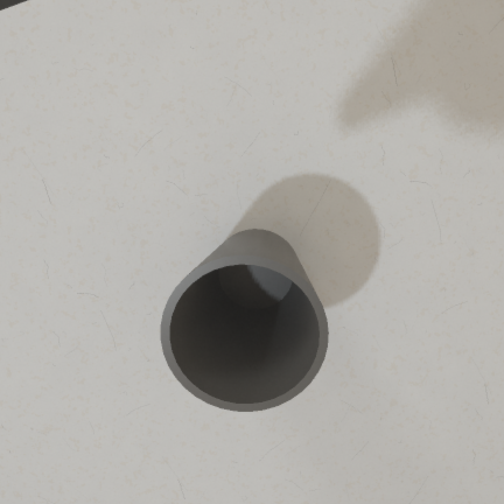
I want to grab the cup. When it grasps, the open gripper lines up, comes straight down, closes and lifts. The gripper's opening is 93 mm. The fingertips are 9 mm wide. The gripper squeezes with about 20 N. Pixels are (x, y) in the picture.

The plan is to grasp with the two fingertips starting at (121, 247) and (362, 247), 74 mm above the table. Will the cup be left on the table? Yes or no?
Yes
